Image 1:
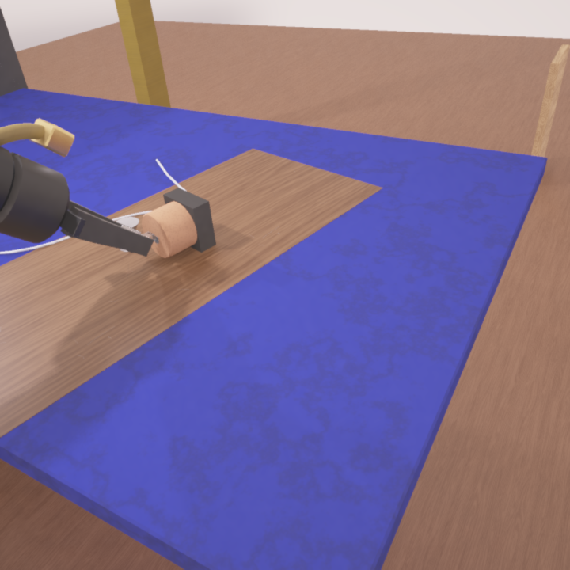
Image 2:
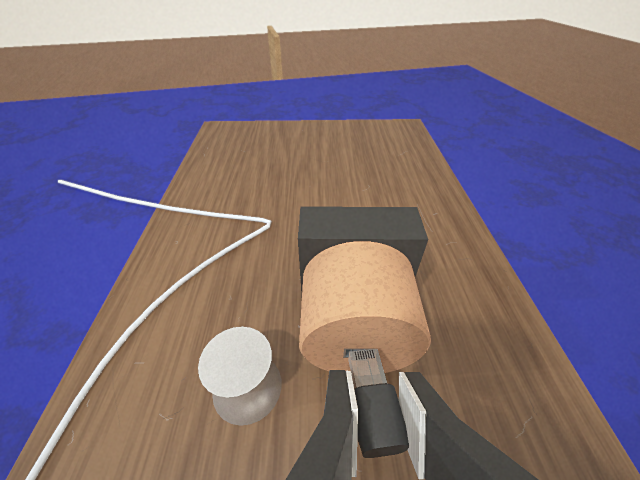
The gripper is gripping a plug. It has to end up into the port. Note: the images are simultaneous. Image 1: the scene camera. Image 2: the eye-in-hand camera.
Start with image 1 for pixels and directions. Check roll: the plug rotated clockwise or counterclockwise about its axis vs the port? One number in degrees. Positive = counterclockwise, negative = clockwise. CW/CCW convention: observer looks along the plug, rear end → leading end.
0

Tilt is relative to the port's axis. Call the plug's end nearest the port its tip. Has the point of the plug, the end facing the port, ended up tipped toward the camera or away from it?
Away from it

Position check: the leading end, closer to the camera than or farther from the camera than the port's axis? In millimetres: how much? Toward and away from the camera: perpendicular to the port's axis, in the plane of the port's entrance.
Closer, 3.6 mm

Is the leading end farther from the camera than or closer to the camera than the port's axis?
Closer
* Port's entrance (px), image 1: (155, 238)
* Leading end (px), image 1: (152, 235)
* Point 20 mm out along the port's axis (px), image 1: (140, 245)
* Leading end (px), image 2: (362, 353)
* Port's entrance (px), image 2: (359, 353)
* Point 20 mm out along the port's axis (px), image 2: (364, 403)
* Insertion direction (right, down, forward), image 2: [0.01, -0.70, 0.71]
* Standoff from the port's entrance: 3.2 mm
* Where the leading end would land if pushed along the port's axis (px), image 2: (361, 346)
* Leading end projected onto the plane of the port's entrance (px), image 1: (154, 233)
